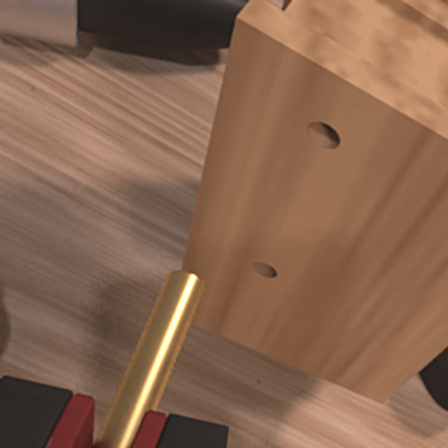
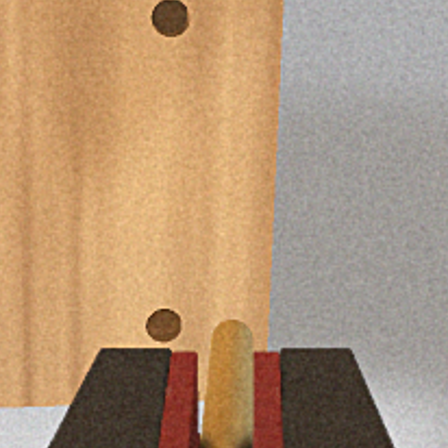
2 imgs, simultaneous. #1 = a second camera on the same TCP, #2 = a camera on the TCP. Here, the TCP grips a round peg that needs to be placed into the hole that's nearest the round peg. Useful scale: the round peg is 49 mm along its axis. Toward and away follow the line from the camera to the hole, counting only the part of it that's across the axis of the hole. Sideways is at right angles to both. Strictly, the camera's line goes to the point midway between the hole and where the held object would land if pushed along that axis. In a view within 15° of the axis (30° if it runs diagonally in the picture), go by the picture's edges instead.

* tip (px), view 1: (188, 277)
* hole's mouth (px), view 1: (323, 135)
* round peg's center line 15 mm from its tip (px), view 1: (144, 381)
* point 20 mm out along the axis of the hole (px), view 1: (265, 236)
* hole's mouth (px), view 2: (164, 325)
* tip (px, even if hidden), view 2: (232, 337)
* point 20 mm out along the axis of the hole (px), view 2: (171, 396)
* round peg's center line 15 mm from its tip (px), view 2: (229, 398)
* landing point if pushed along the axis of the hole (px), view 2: (211, 259)
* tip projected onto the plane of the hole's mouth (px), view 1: (267, 152)
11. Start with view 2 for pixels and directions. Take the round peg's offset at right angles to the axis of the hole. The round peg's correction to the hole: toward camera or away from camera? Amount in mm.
Away from camera, 9 mm.
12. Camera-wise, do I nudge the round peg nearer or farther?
farther
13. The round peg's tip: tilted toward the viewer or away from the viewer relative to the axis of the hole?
away
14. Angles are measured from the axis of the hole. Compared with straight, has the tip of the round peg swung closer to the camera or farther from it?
farther
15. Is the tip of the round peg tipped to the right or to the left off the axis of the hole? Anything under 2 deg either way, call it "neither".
right
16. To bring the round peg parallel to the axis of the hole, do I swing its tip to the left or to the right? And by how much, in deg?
7 deg left
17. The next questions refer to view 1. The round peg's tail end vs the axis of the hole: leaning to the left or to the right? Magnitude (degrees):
8 deg right
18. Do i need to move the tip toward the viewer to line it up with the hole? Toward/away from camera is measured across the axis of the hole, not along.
yes
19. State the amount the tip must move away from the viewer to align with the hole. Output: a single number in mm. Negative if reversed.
-11
